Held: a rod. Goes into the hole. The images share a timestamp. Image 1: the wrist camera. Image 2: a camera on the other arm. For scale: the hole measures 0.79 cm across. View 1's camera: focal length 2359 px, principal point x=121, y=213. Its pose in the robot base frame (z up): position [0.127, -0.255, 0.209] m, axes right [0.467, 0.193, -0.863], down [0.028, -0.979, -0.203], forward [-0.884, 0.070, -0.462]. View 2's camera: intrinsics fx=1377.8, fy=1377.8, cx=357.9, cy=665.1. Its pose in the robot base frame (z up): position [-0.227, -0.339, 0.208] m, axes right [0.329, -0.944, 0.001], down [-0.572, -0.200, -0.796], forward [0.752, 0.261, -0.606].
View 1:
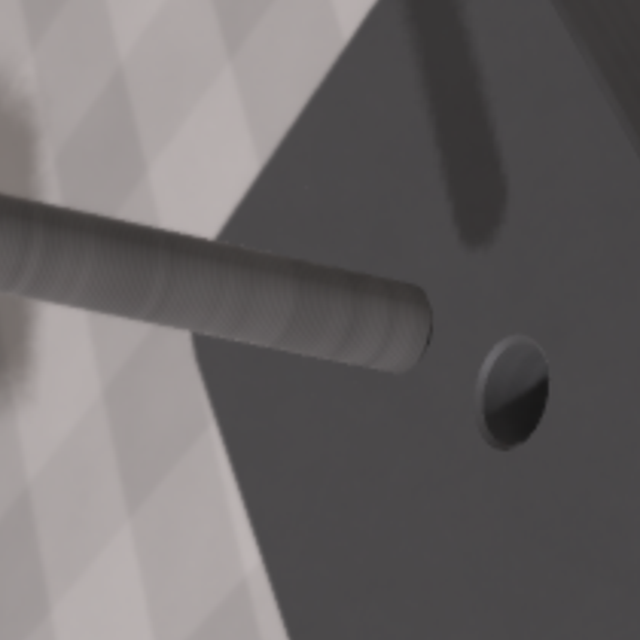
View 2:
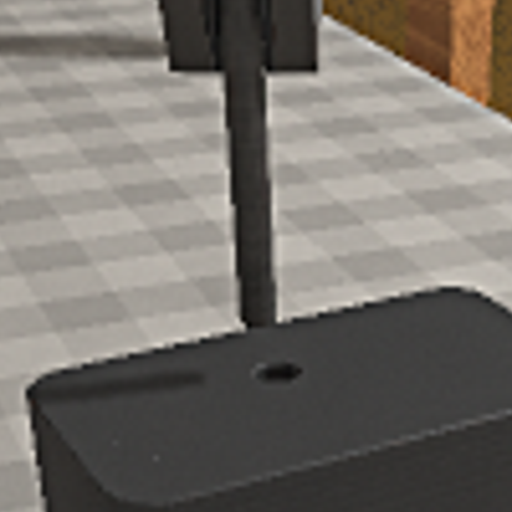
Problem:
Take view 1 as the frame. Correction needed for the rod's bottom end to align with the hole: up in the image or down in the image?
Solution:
down

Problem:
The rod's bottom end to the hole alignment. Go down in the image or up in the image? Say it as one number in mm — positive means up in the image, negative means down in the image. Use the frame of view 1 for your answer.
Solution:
-3

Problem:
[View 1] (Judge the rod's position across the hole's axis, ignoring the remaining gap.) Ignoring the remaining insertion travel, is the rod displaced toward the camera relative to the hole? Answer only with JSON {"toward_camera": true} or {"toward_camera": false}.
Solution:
{"toward_camera": false}

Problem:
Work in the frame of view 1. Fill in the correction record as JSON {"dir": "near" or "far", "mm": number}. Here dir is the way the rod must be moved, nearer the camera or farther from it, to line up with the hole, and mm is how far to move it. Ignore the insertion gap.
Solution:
{"dir": "near", "mm": 1}

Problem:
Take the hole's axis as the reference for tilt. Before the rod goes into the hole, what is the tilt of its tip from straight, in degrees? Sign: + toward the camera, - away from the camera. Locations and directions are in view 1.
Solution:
+3°

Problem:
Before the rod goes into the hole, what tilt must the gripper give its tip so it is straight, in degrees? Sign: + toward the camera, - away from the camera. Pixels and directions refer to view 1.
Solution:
-3°
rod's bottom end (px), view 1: x=412, y=330
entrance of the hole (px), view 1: x=510, y=392
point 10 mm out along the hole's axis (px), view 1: x=402, y=369
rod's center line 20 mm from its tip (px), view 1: x=172, y=279
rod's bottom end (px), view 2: x=258, y=322
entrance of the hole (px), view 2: x=277, y=371
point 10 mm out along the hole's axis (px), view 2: x=275, y=319
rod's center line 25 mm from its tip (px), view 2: x=250, y=181
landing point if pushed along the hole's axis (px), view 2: x=260, y=370
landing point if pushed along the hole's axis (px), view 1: x=512, y=352

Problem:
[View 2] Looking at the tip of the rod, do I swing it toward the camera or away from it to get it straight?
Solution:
Toward

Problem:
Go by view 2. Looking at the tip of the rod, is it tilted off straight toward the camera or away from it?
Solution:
Away

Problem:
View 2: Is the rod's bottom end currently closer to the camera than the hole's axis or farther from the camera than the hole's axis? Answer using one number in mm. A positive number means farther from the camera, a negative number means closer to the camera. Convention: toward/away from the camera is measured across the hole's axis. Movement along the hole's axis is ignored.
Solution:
1
